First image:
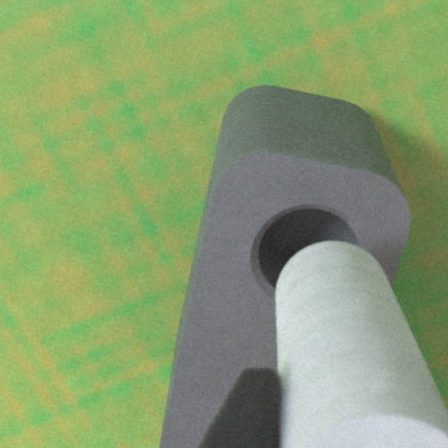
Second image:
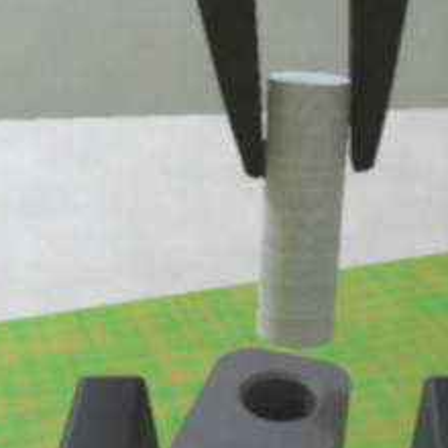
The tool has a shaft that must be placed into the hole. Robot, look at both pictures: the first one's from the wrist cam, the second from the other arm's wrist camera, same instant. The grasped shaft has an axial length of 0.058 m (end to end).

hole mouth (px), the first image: (309, 258)
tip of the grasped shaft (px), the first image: (332, 295)
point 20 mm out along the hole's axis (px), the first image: (317, 318)
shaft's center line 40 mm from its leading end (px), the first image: (360, 414)
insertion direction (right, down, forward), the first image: [-0.01, -0.35, 0.94]
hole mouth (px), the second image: (280, 395)
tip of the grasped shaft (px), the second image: (295, 333)
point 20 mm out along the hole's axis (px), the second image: (285, 324)
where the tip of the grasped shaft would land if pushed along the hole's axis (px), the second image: (291, 391)
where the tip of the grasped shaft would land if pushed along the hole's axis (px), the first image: (324, 248)
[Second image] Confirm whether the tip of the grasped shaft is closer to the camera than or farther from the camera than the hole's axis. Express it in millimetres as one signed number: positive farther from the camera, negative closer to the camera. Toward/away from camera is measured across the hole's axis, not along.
1.9
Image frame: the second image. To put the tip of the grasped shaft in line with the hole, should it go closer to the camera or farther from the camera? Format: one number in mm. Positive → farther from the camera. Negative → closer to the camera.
-1.9
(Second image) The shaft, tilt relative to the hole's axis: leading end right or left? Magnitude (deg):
right, 1°
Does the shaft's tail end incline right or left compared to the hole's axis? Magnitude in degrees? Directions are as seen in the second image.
left, 1°
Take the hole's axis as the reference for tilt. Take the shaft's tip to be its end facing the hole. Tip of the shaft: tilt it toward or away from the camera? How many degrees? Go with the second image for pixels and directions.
Away, 10°
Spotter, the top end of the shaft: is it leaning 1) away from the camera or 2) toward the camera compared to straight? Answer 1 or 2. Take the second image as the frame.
1
